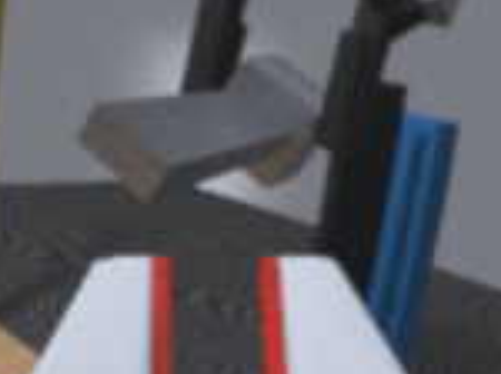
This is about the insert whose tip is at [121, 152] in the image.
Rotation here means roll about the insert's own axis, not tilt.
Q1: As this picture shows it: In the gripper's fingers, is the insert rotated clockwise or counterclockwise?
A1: clockwise
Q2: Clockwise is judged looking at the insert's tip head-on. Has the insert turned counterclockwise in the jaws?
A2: no
